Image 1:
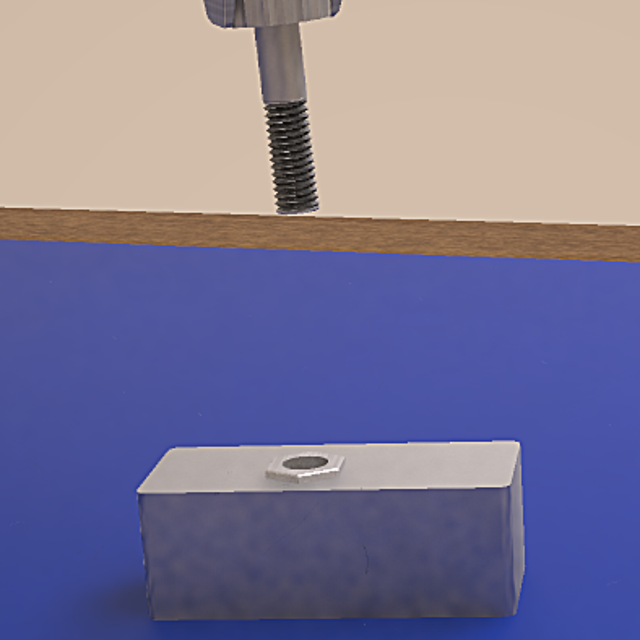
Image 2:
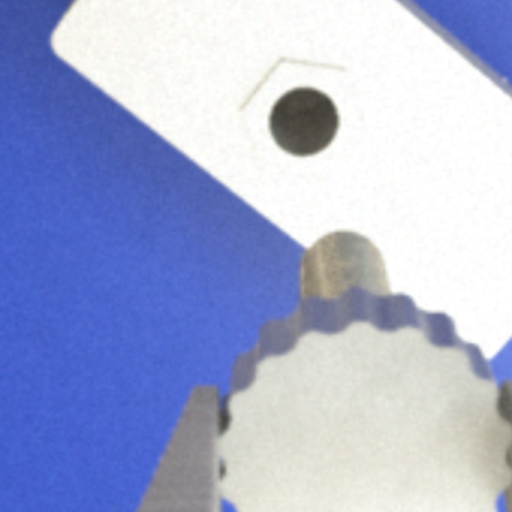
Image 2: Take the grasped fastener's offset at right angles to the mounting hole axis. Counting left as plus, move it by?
2.0 mm
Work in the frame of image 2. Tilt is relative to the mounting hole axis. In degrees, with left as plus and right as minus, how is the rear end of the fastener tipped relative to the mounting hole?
+2°
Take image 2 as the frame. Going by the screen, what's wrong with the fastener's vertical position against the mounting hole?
It's low
